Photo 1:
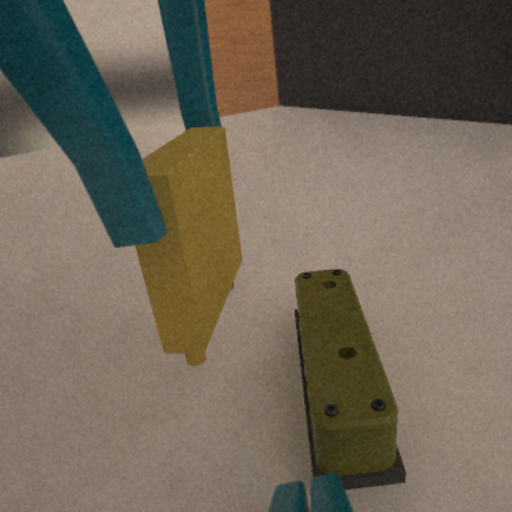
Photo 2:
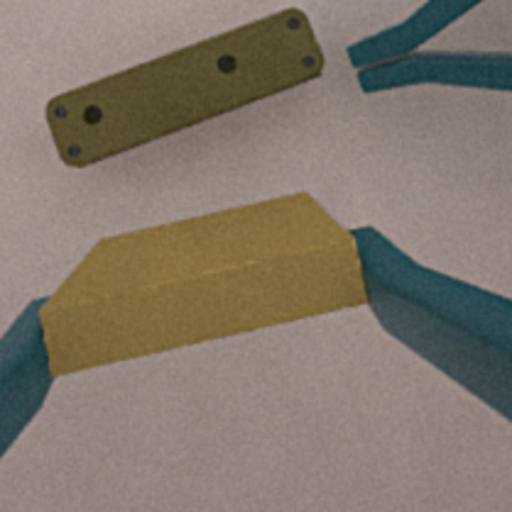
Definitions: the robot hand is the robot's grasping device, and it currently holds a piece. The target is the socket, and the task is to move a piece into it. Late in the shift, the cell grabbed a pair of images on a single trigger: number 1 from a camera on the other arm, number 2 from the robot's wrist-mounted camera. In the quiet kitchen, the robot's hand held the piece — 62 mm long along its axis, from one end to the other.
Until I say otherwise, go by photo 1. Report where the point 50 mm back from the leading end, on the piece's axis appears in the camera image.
x=189, y=186
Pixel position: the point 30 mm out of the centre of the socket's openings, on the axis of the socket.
x=334, y=240
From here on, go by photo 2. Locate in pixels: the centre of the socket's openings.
x=159, y=89
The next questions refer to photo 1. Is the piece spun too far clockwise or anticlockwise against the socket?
clockwise
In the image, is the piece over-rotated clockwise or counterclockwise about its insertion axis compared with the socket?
clockwise
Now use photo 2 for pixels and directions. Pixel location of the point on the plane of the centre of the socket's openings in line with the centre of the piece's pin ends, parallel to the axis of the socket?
x=208, y=225
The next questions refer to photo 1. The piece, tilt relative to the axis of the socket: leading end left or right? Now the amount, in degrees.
Left, 2 deg
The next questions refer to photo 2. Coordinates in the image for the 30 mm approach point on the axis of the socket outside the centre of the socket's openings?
x=148, y=89
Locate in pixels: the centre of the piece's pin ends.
x=208, y=228
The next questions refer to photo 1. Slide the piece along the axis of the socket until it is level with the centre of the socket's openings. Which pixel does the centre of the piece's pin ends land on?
x=215, y=326
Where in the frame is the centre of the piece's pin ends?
x=213, y=320
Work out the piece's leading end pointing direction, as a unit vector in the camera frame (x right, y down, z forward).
[0.04, 0.86, 0.51]
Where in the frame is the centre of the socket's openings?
x=337, y=314
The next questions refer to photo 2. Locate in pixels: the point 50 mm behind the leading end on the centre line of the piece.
x=205, y=285
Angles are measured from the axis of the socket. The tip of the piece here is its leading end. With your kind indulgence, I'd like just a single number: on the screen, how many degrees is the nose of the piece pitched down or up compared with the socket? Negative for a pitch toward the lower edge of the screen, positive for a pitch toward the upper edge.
-2°
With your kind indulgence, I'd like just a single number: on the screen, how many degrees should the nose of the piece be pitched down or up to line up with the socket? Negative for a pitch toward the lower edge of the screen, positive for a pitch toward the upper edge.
+2°
